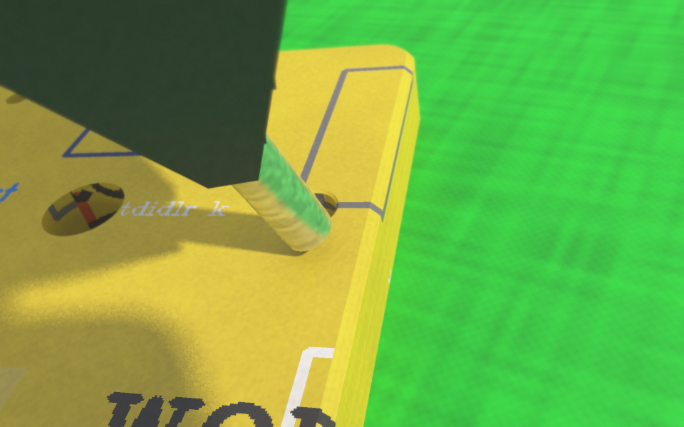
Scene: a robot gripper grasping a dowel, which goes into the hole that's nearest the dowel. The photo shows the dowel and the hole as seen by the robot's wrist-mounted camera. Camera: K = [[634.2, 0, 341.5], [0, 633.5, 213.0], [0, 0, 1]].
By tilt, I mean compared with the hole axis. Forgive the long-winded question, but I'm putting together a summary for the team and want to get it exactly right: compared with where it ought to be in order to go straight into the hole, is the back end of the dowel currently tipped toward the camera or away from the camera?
Toward
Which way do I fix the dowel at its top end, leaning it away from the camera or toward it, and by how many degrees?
Away from the camera, 13°
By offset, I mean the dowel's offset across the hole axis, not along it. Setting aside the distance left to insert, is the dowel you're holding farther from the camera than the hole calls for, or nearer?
Nearer
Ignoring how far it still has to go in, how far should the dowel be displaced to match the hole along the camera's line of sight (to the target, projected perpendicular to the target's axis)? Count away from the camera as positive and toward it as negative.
+8.0 mm
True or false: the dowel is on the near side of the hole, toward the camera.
True
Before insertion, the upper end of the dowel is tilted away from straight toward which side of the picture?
Left
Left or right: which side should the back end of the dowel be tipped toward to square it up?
Right
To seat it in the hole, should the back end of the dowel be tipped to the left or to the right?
right
